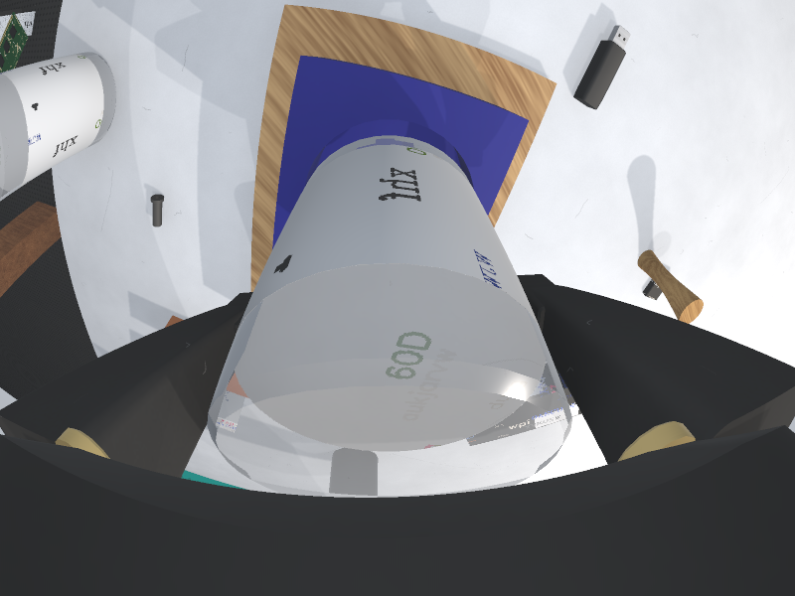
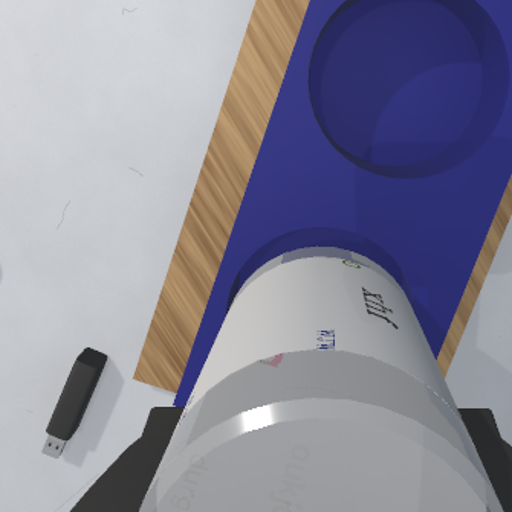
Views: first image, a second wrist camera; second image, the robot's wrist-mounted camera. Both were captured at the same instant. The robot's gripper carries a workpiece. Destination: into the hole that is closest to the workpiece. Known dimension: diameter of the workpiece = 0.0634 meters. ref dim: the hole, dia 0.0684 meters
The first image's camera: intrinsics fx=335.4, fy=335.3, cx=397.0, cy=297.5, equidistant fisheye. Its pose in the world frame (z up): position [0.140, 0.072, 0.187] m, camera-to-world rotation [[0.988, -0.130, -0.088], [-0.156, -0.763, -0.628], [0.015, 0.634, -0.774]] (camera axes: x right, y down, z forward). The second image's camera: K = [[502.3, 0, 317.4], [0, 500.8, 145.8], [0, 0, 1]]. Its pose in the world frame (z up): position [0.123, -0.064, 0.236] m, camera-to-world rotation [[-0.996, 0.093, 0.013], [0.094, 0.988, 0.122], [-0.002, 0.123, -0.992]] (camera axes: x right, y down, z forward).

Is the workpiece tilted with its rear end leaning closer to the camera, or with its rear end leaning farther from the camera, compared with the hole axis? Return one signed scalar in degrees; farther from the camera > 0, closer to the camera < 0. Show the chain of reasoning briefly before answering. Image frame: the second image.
If it were straight, the workpiece would be seen about 28° from end-on
It's seen about 26° from end-on
Its rear end leans 28 - 26 = 2° closer to the camera, so its leading end points farther from the camera
Answer: -2

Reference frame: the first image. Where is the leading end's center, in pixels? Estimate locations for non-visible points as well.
(388, 219)

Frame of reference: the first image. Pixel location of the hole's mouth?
(388, 204)

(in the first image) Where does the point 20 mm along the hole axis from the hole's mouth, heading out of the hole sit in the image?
(388, 227)

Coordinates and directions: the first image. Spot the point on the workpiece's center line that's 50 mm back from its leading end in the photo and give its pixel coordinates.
(388, 319)

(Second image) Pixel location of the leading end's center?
(321, 337)

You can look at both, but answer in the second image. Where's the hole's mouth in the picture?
(320, 318)

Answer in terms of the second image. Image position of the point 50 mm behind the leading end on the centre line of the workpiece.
(320, 436)

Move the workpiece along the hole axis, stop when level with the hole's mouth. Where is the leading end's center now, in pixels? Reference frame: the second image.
(320, 318)

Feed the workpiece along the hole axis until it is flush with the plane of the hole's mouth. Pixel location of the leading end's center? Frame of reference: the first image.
(388, 204)

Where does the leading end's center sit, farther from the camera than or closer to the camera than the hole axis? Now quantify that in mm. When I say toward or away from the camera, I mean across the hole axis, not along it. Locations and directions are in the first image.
0.0 mm
